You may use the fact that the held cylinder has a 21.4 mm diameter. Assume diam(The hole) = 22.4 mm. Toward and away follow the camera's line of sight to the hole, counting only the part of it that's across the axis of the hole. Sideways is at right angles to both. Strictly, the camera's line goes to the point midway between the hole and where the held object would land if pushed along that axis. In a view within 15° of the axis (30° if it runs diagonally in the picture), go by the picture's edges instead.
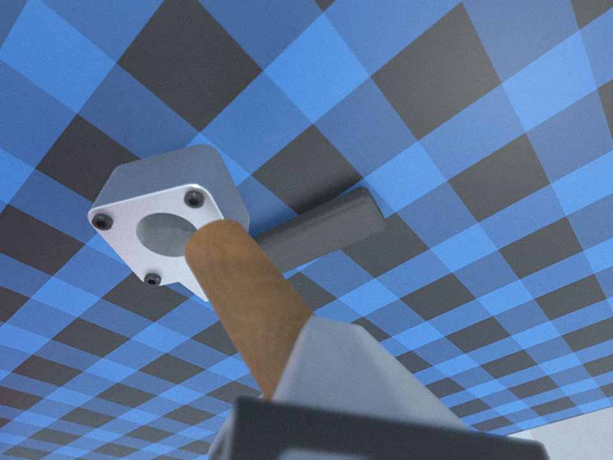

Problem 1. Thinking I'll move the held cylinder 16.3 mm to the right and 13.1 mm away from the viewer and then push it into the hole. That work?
No. That move goes the wrong way. Tilt the held cylinder's rear end 28° to the left and 14° away from the viewer, pivoting on its tip. Shift the held cylinder 16.3 mm to the left and 13.1 mm away from the viewer. Then guide it straight in.
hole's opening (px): (168, 236)
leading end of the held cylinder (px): (216, 246)
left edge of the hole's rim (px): (135, 228)
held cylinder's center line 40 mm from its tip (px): (279, 336)
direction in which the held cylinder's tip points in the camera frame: [-0.56, -0.55, 0.62]
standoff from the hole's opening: 12.5 mm
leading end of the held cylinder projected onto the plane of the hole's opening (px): (221, 221)
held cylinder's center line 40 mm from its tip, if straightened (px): (195, 362)
